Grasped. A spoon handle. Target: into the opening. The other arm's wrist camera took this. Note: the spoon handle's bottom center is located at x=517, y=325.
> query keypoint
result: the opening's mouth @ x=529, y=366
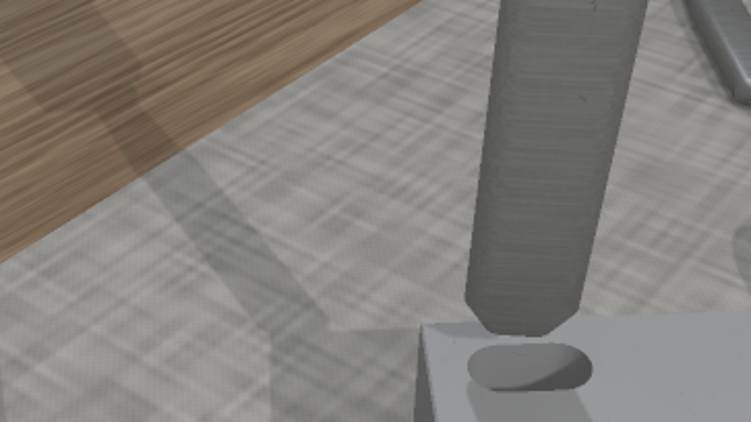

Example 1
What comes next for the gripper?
Swing the spoon handle's top 2° towards the camera, pivoting on its bottom. Turn it 9° counterclockwise, as seen from its top. Shift the spoon handle 3 mm right. Then push it straight in.
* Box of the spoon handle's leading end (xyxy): [483, 315, 551, 337]
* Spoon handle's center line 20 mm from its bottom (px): x=541, y=186
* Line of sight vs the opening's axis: 48°

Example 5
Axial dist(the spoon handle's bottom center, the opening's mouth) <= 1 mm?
No
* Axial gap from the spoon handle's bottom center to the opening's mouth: 7 mm
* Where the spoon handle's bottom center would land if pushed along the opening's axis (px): x=510, y=367
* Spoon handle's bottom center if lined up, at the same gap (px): x=537, y=325
